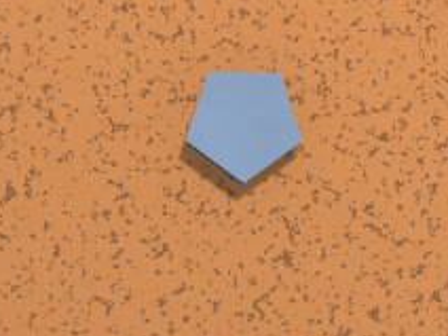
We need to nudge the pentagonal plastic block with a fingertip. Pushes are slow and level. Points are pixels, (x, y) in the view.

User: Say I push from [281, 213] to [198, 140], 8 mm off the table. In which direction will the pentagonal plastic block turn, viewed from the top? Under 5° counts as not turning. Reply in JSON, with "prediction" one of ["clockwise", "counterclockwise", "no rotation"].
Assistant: {"prediction": "clockwise"}
